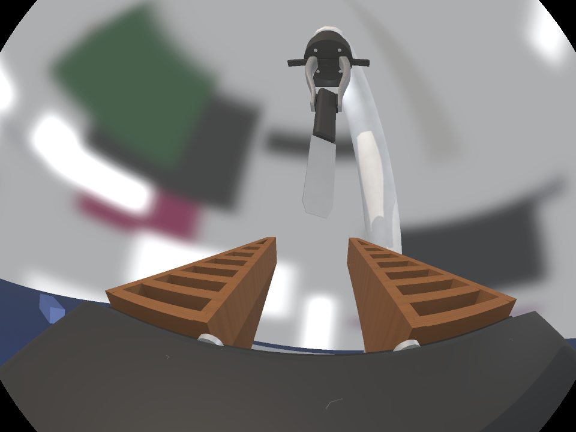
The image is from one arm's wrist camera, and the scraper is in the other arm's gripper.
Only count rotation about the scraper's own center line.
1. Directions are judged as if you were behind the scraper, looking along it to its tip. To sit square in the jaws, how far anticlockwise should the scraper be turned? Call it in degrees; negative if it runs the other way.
-29
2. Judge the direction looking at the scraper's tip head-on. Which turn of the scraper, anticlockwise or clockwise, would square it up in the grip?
Anticlockwise
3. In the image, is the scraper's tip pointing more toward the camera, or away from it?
Toward
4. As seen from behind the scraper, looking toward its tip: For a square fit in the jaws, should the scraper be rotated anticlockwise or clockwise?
Clockwise
